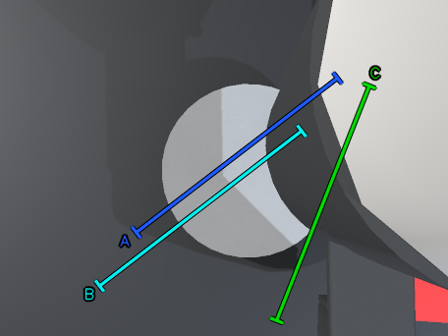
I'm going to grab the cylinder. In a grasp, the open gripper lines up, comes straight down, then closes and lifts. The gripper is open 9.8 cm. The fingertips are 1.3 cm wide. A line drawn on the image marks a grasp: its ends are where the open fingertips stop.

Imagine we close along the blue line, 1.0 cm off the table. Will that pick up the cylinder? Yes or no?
Yes
